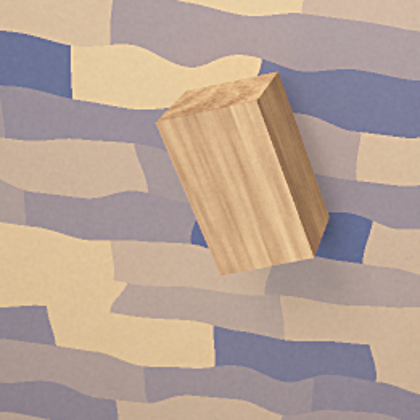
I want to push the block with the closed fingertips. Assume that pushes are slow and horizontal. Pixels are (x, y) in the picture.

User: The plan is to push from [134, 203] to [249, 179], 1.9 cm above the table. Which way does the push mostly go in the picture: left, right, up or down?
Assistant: right

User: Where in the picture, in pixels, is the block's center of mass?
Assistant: [249, 173]

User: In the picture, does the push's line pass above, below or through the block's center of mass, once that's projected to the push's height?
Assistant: Through it

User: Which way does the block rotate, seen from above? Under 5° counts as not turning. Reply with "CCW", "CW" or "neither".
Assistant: neither
